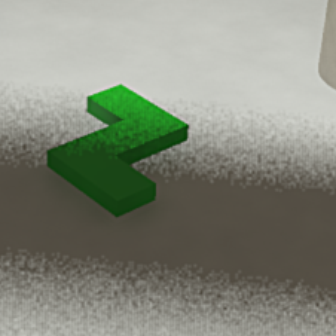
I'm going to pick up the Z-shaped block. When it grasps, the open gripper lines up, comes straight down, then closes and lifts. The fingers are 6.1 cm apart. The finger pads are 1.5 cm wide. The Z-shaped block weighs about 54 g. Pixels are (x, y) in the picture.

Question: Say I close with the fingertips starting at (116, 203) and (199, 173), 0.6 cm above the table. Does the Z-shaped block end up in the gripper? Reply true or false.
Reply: false
